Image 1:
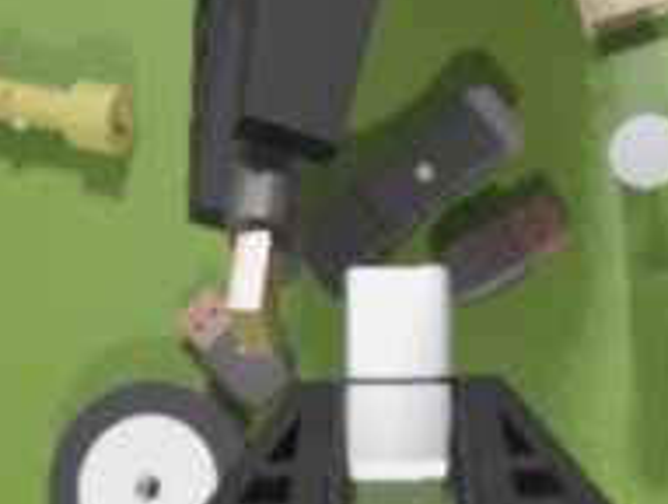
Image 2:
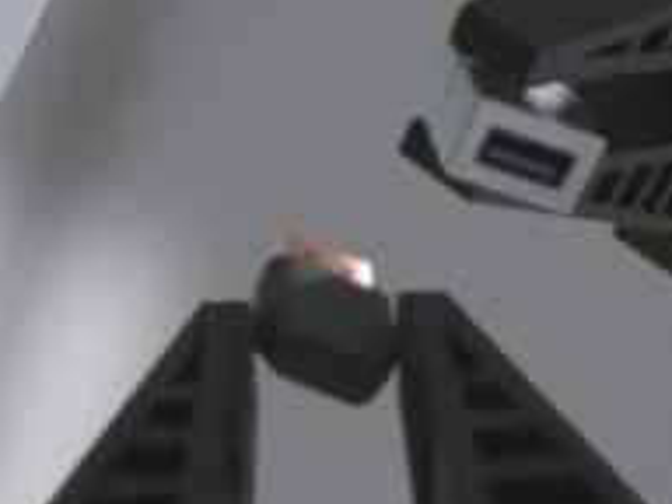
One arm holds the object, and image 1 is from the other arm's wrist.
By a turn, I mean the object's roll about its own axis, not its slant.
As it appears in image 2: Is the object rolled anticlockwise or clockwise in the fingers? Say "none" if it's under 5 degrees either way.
clockwise
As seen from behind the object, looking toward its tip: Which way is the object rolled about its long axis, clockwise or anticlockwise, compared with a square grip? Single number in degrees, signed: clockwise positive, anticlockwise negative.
27
